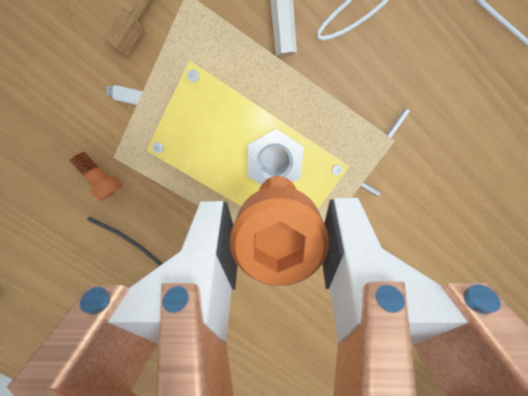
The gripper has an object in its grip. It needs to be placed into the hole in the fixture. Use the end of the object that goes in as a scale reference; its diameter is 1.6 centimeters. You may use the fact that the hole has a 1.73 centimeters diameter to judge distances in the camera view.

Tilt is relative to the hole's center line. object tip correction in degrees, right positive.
-2

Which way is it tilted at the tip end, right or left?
right

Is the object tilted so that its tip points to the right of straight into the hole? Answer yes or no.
yes

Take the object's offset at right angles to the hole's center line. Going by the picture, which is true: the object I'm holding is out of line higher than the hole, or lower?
lower

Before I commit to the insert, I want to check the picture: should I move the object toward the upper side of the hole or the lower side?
Move it toward the upper side in the picture.
